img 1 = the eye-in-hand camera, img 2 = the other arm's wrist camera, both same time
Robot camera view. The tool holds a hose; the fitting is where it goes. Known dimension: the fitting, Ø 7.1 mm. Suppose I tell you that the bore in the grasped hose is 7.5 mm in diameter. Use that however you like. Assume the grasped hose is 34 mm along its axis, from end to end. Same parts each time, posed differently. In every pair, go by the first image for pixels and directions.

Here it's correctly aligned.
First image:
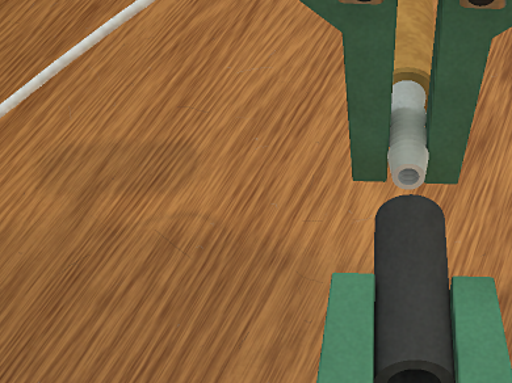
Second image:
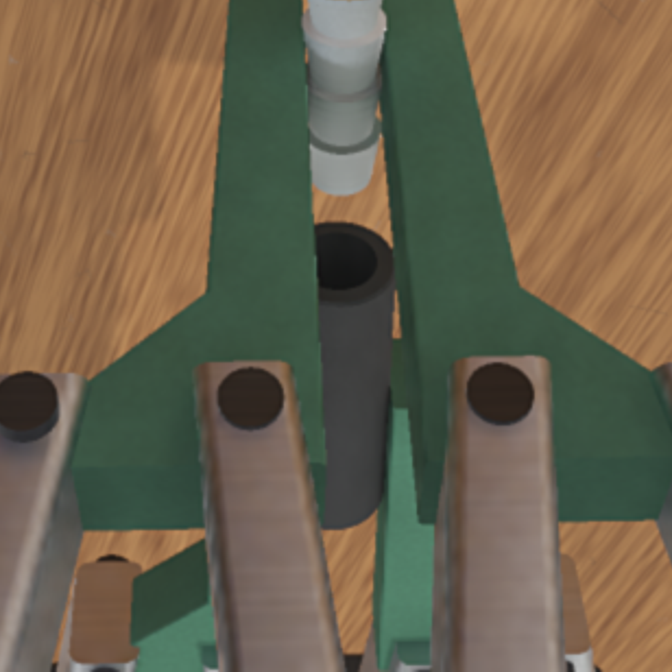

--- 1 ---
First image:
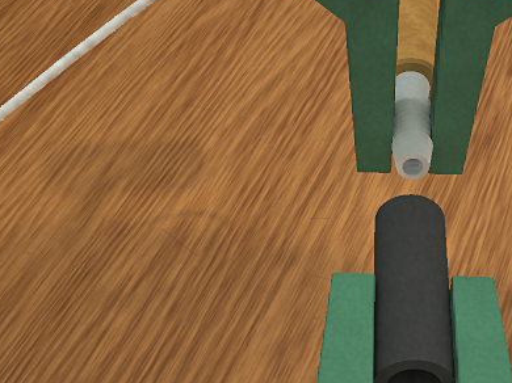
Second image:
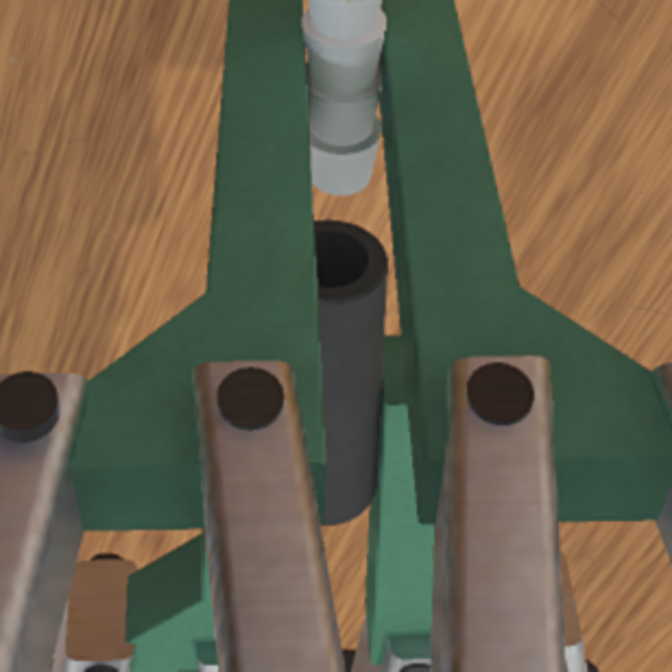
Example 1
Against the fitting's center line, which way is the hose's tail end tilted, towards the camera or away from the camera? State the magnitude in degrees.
0.0°
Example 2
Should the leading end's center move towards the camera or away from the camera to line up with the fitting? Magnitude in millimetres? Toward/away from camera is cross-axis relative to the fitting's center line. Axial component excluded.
1 mm towards
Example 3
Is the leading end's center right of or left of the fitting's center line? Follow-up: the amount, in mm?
1 mm left
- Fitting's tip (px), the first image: (412, 166)
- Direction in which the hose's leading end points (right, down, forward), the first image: [0.00, -0.71, 0.70]
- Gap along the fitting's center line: 12 mm

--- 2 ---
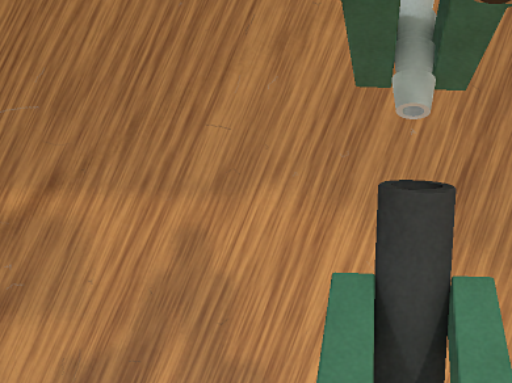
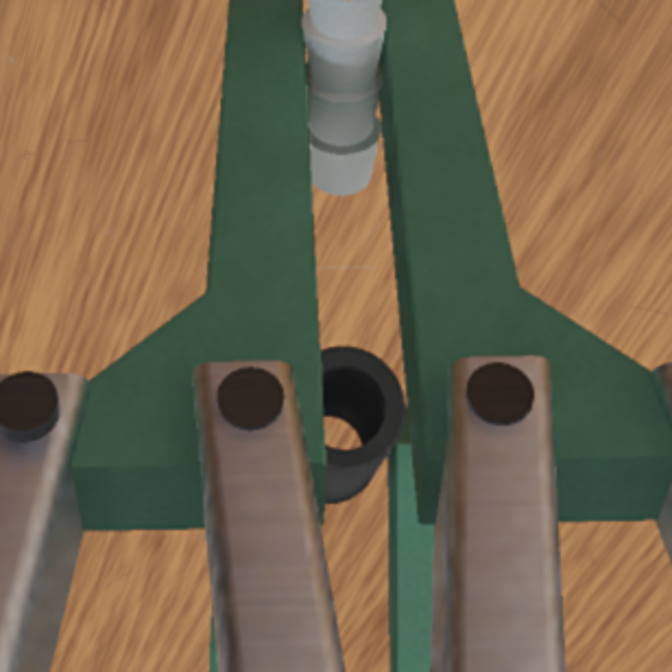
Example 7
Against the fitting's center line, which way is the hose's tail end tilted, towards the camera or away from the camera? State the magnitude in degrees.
31.1° away
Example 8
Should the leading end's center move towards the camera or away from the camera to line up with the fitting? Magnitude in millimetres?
12 mm away
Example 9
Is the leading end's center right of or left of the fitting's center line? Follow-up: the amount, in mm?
1 mm right
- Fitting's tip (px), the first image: (413, 111)
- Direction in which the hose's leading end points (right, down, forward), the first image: [0.04, -0.97, -0.25]
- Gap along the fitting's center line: 18 mm

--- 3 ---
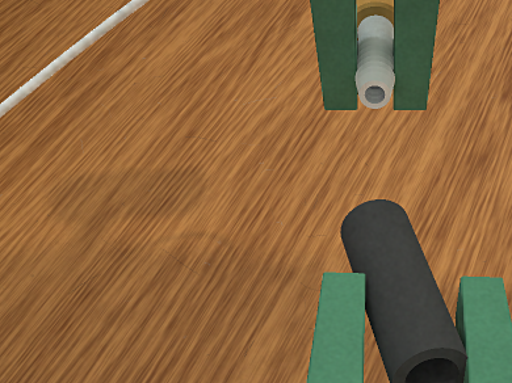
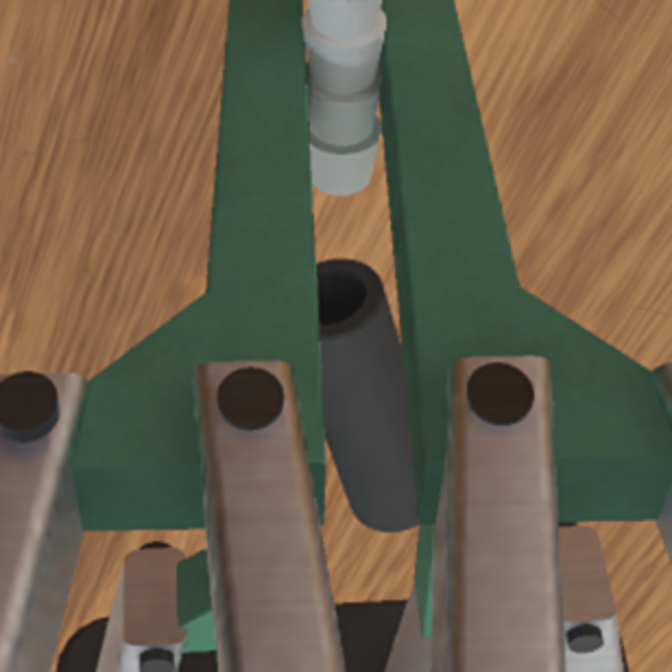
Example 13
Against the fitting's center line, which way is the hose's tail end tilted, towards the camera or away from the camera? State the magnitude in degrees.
0.0°
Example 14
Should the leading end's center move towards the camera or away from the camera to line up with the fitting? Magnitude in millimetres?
9 mm towards
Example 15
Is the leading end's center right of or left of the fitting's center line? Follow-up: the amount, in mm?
0 mm
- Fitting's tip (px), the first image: (374, 94)
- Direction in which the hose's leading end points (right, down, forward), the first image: [-0.24, -0.65, 0.72]
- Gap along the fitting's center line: 26 mm

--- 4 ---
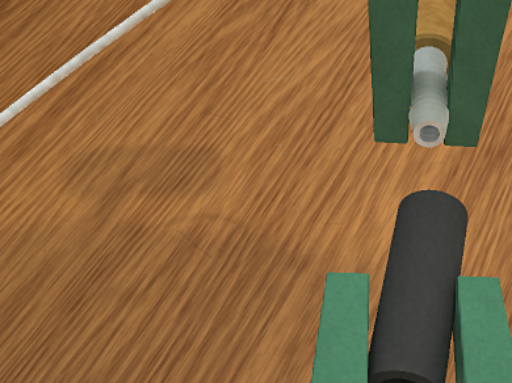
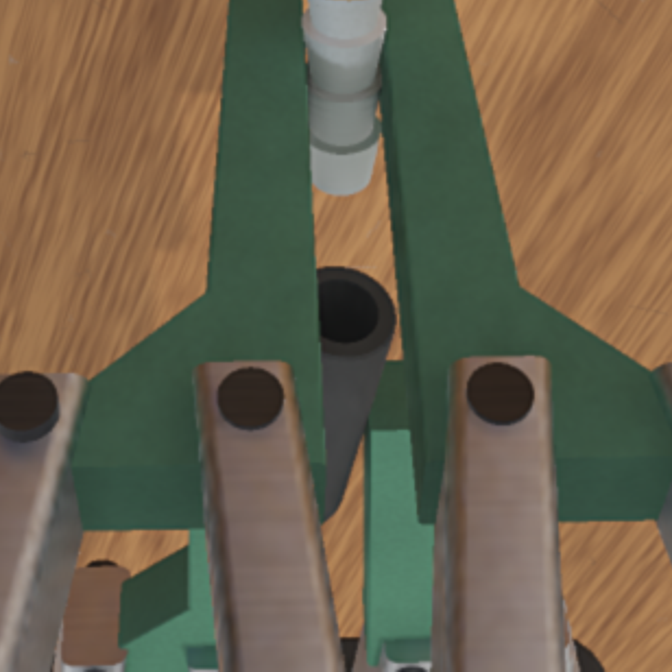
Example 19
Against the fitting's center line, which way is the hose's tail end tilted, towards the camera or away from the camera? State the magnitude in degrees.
7.6° away
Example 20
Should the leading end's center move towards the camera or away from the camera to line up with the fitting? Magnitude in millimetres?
2 mm towards
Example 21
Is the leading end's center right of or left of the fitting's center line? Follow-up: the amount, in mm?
0 mm
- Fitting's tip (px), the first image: (429, 134)
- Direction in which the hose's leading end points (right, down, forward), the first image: [0.15, -0.77, 0.61]
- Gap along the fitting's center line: 20 mm
